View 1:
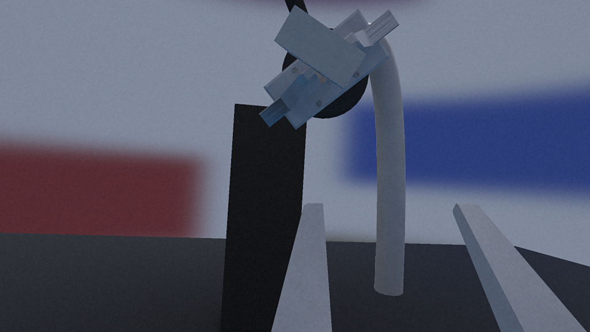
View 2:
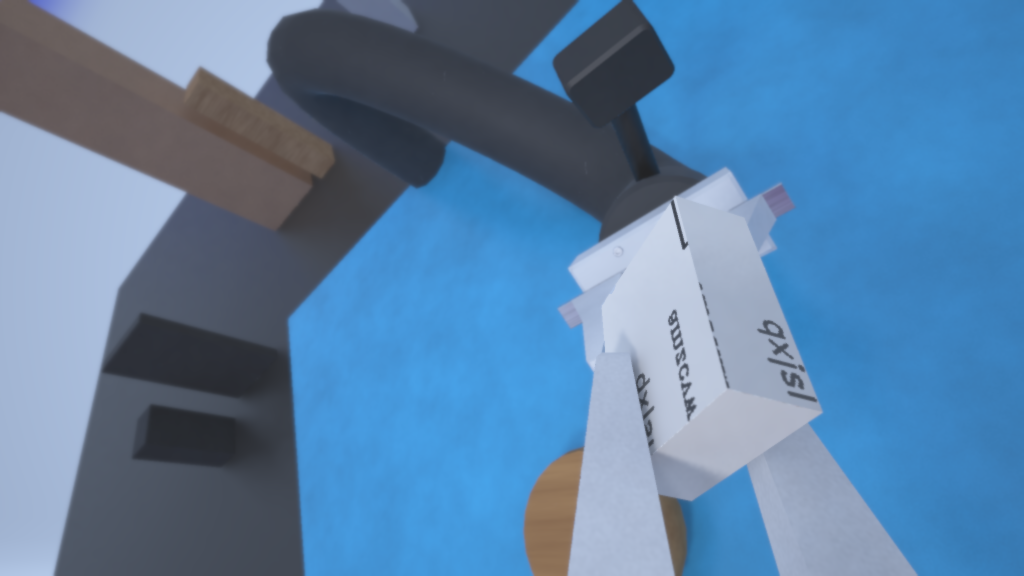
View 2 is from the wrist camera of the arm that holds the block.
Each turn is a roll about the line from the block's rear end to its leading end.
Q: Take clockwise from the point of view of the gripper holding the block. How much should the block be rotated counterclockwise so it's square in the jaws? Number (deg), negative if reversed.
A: 18.9
